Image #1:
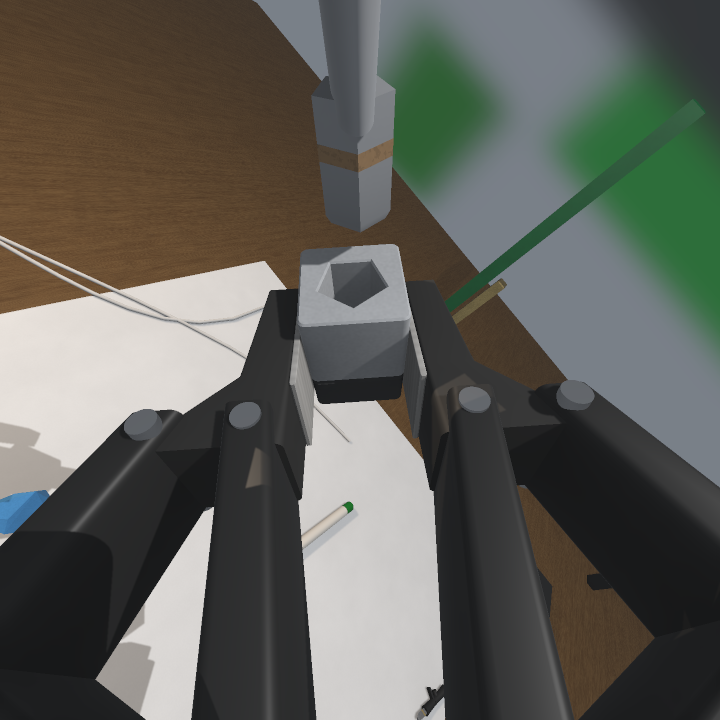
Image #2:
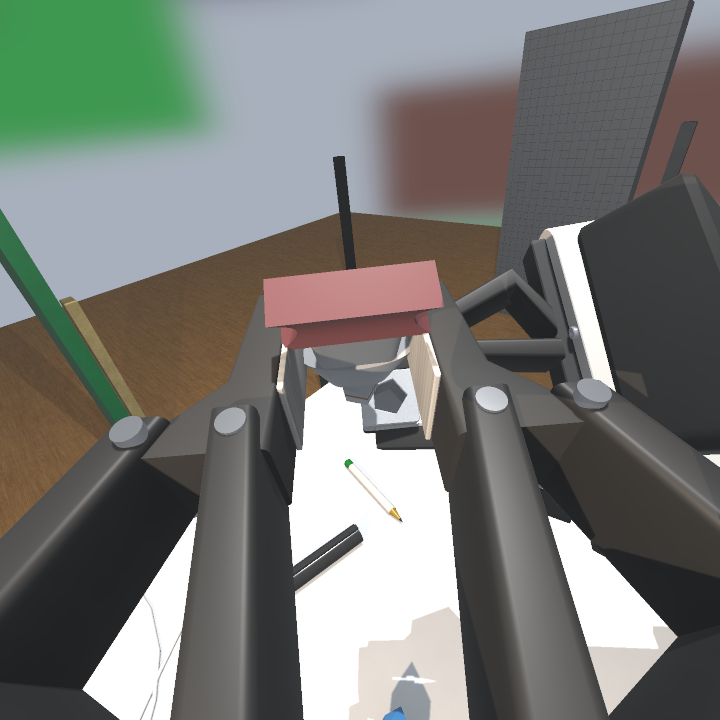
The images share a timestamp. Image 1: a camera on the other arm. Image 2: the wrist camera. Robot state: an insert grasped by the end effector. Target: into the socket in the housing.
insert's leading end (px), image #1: [357, 215]
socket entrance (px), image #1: [351, 280]
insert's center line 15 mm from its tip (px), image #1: [354, 132]
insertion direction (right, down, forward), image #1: [0.03, 0.57, 0.82]
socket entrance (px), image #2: [388, 396]
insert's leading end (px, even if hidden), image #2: [359, 389]
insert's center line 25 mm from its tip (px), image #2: [358, 372]
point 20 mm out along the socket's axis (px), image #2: [392, 385]
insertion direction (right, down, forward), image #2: [0.02, 0.29, 0.96]
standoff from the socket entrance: 7 mm
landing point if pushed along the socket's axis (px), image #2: [360, 393]
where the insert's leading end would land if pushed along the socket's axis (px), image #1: [358, 244]
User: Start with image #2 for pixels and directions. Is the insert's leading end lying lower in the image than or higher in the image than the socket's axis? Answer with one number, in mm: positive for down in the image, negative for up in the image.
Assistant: -1
